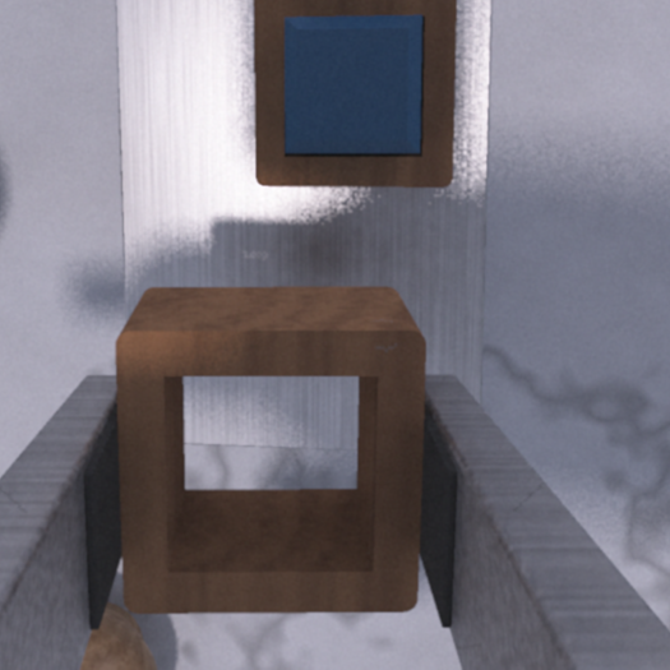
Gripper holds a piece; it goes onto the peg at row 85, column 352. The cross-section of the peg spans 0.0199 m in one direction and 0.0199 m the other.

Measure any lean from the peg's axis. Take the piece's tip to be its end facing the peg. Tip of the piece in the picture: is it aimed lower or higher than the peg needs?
higher

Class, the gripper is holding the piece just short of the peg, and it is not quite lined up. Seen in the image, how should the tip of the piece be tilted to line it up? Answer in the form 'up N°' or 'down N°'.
down 2.0°

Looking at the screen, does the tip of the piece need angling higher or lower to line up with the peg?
Lower

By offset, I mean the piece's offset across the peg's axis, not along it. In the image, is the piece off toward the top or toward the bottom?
Bottom

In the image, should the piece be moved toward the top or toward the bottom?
Top

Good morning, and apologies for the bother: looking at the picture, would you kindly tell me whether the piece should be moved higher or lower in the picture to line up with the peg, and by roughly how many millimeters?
Higher, by 42.9 mm

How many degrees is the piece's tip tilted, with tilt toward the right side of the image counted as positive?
-6.4°

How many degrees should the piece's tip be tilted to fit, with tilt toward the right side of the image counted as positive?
6.4°

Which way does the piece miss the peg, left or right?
left

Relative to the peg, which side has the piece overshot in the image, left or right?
Left

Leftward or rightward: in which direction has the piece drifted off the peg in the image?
Leftward
